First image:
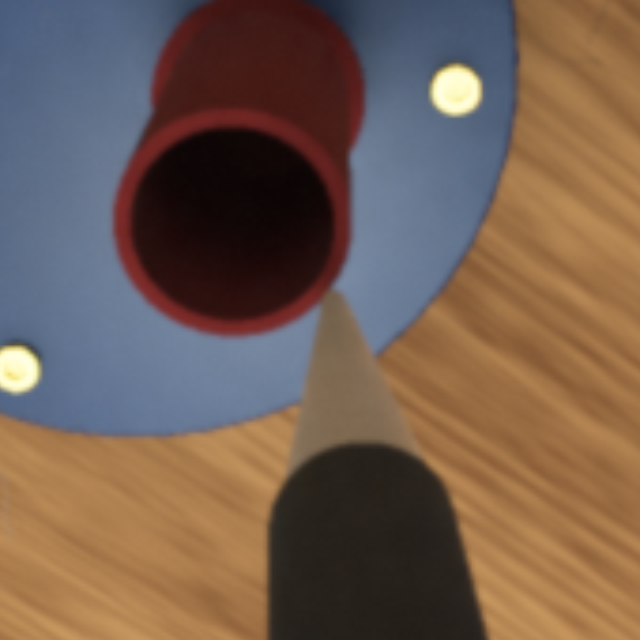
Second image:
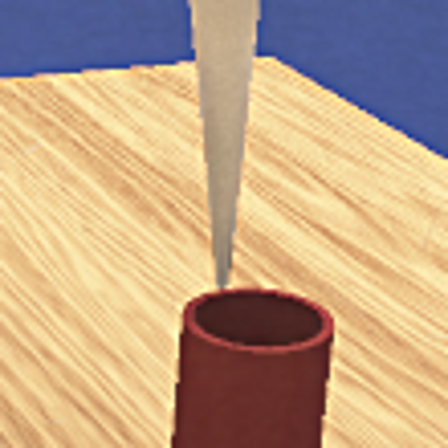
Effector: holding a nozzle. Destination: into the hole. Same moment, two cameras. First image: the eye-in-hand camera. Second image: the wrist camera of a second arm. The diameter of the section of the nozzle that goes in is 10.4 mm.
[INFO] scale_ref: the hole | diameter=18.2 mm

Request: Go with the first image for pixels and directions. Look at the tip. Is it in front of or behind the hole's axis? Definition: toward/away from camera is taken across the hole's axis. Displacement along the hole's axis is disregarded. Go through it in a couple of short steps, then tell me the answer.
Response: The first image: tip at (333, 300), hole at (232, 225)
The second image: tip at (222, 285), hole at (258, 318)
Let g be the gap along the axis, d the offset away from the first image's camera, and s the offset to the right in the first image
s ≈ 9.6 mm
In the first image it looks 4.8 mm out along the axis: 0.31 g + 0.95 d - 0.1 s = 4.8
In the second image it looks 4.3 mm out along the axis: 0.91 g + 0.37 d + 0.2 s = 4.3
Solving: g = 0.2 mm, d = 6.0 mm
Answer: behind
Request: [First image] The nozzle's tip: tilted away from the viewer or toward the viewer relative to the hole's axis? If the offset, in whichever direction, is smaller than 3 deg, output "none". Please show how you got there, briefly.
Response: If it were straight, the nozzle would be seen about 20° from end-on
It's seen about 16° from end-on
Its back end leans 20 - 16 = 4° toward the viewer, so its tip points away from the viewer
Answer: away
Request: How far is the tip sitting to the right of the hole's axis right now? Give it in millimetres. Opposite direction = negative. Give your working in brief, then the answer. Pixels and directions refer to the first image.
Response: Tip at (333, 300), hole at (232, 225)
Gap along the axis ≈ 0.2 mm
Pushed straight in, it lands at (333, 299)
Its miss has a component of 107.6 px to the right
Scale that way ≈ 11.24 px/mm
Offset = 107.6 / 11.24 = 9.6 mm
Answer: 9.6
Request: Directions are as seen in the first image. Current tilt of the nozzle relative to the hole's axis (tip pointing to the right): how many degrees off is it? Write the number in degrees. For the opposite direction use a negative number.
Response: -2
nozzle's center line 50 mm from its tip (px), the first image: (363, 535)
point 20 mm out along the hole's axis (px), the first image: (216, 303)
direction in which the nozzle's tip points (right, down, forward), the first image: [-0.08, -0.24, 0.97]
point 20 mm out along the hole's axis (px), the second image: (270, 183)
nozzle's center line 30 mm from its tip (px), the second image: (224, 87)
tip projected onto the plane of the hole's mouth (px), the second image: (222, 286)
